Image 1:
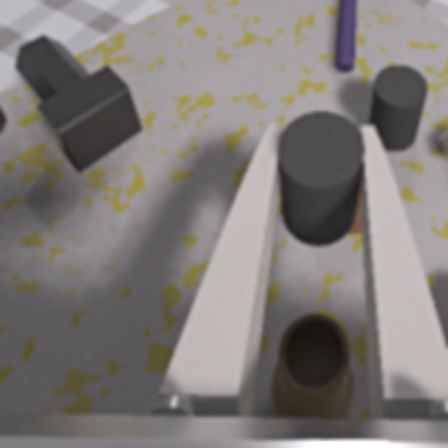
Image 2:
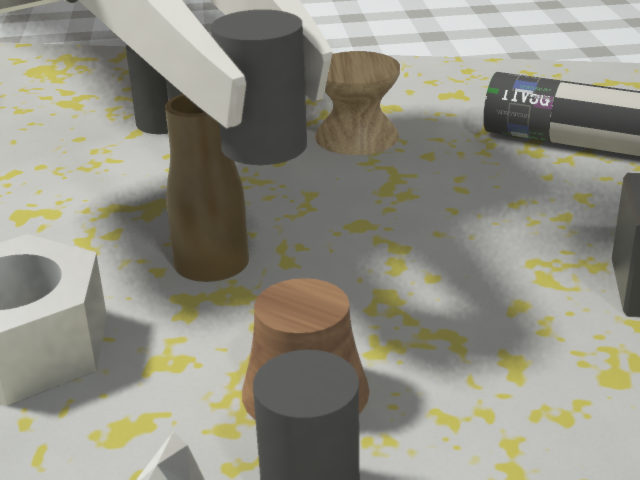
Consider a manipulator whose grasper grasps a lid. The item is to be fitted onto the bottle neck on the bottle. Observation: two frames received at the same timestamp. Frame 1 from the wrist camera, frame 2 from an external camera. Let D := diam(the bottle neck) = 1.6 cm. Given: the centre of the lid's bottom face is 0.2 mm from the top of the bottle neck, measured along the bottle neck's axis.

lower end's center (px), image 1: [318, 209]
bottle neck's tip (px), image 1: [314, 352]
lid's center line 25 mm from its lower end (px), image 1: [320, 158]
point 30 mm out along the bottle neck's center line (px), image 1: [316, 303]
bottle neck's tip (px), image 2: [196, 103]
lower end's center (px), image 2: [264, 146]
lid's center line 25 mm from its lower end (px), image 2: [258, 45]
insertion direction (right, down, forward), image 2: [0.03, 0.86, 0.52]
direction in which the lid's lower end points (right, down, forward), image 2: [0.03, 0.86, 0.52]
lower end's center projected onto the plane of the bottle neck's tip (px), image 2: [264, 146]
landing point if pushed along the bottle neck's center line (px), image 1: [318, 209]

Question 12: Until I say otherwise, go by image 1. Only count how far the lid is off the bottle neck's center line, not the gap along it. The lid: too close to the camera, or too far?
Too far

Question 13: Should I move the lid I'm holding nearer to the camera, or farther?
I should move it nearer.

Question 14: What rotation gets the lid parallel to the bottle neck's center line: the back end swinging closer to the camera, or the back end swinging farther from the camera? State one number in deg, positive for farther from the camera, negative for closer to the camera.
0

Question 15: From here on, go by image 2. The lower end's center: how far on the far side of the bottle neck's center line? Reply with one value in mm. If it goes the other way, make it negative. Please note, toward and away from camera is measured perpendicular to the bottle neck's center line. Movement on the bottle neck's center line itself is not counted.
-28.9
